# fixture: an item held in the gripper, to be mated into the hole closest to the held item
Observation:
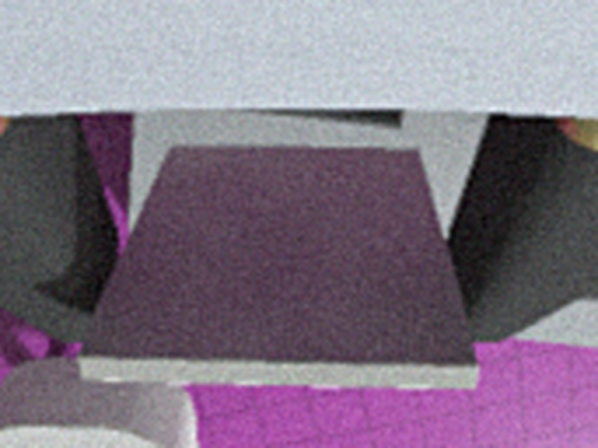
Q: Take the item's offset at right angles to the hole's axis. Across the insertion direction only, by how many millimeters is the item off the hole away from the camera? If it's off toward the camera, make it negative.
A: +1 mm

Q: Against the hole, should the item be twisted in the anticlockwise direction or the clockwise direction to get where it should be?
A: clockwise

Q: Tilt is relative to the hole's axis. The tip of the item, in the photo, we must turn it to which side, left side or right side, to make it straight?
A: left

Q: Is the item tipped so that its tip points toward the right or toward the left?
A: Its tip points toward the right.
